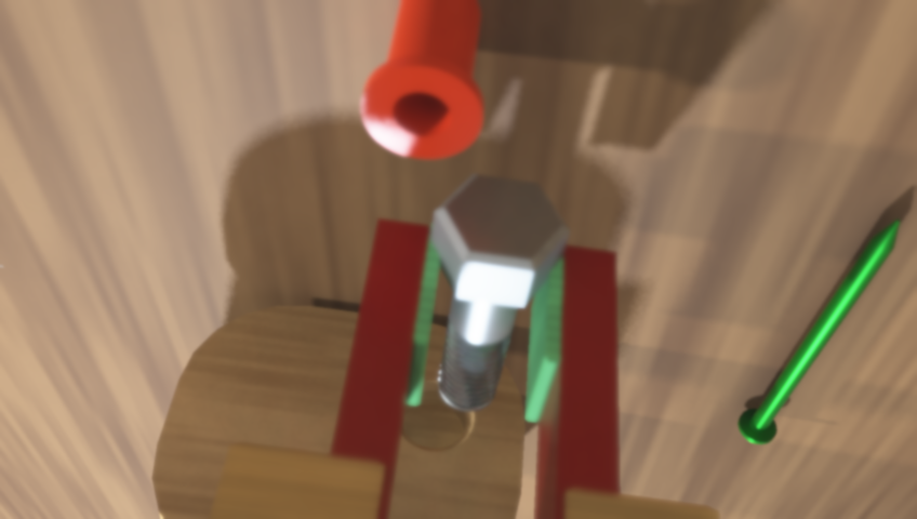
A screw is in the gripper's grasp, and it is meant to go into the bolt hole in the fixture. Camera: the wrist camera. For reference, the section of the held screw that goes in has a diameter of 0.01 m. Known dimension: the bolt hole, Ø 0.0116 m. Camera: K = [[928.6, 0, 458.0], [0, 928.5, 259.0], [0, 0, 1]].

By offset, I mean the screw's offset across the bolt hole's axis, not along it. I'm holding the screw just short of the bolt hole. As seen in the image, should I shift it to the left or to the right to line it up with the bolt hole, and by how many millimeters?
To the left, 5 mm

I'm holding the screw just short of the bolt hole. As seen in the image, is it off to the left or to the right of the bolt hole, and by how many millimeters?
To the right, 5 mm

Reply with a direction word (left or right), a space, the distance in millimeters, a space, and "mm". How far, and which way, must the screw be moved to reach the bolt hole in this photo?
left 5 mm
